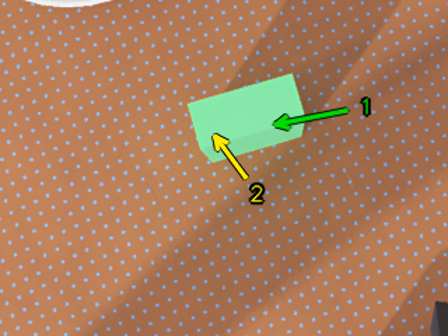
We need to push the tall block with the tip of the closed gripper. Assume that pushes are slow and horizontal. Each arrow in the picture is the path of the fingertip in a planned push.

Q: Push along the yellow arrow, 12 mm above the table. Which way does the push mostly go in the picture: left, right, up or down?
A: up

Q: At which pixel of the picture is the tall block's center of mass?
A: (249, 121)

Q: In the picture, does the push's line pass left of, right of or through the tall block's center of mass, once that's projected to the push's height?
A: Left of it

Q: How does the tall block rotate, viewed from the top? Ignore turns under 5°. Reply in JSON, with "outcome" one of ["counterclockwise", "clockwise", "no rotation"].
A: {"outcome": "clockwise"}
